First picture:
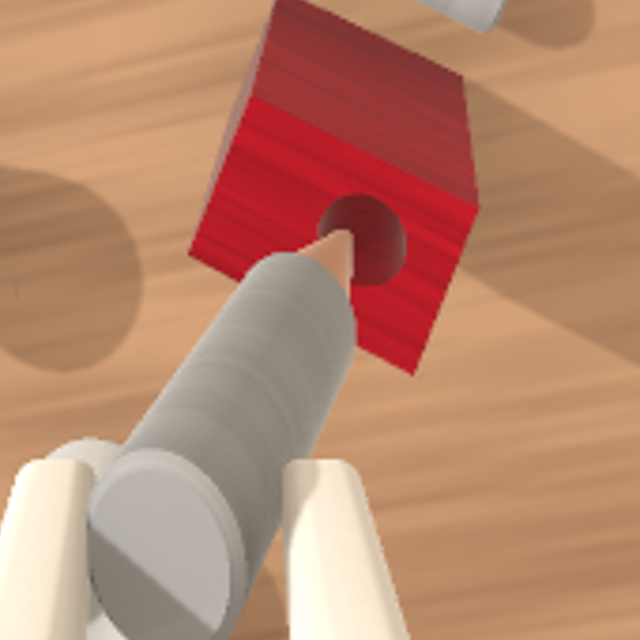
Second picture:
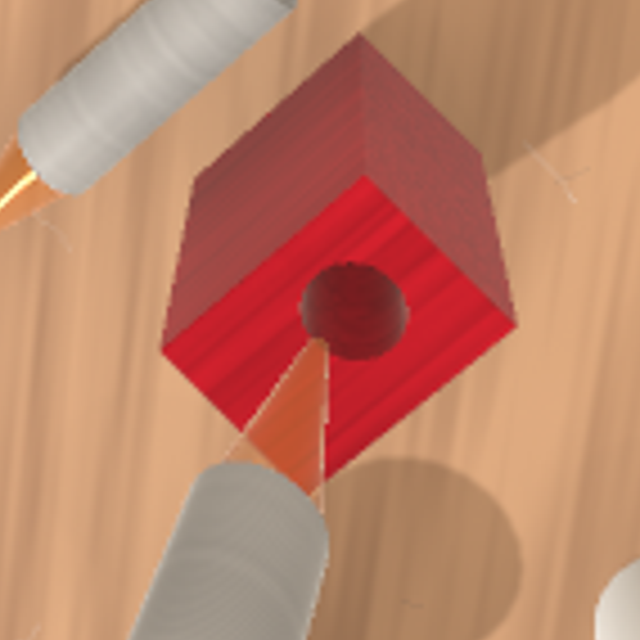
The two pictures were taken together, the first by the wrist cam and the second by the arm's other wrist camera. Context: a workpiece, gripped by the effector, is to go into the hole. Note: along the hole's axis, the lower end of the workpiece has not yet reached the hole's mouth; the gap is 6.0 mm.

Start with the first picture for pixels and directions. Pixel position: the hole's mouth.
[362, 240]
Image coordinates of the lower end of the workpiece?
[344, 238]
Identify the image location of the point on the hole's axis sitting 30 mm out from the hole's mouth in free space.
[354, 395]
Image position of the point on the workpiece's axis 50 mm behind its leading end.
[229, 438]
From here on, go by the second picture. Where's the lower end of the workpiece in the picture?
[318, 346]
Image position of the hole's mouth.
[353, 311]
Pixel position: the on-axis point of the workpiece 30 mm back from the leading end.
[243, 565]
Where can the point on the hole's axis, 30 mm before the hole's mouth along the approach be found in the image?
[357, 500]
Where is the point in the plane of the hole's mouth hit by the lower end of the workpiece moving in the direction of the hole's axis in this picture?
[319, 314]
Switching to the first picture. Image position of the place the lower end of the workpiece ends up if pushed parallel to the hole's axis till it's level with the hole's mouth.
[345, 213]
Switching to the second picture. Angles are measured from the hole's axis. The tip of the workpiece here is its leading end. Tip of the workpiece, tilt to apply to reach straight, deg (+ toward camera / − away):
-5°
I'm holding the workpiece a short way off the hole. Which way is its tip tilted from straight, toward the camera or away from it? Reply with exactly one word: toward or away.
toward
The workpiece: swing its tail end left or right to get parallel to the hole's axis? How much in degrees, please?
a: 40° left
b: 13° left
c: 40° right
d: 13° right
d
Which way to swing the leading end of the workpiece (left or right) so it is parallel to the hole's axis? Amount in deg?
left, 13°
